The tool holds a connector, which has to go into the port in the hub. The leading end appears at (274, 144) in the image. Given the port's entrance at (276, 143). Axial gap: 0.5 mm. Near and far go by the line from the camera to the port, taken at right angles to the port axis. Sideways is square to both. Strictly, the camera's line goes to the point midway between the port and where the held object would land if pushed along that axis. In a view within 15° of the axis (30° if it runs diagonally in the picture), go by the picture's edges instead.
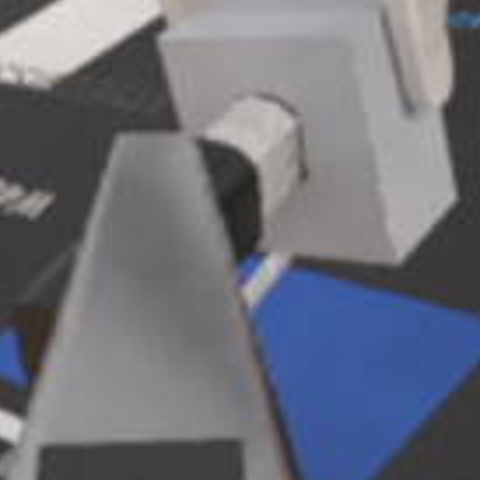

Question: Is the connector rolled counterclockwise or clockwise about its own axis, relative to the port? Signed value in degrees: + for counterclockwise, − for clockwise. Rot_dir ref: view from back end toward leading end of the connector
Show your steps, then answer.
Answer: Across its leading end, its midline runs from (250, 137) to (299, 151)
Matched to the port, that would run from (251, 143) to (298, 145)
So it's rolled about 14° clockwise
So: -14

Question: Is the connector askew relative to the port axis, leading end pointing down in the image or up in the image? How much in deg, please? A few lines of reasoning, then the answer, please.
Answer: Leading end at (274, 144)
10 mm back along its center line: (241, 177)
If it were straight, that would be at (239, 174)
The difference has a component of 3.2 px down in the image
At about 6.82 px/mm, that's 3.2 / 6.82 = 0.5 mm
Its back end leans asin(0.5 / 10) = 3° that way, so its leading end points up in the image
So: 3 deg up
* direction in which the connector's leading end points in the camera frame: [0.52, -0.52, 0.68]
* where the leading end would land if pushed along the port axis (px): (276, 142)
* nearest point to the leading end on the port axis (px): (274, 144)
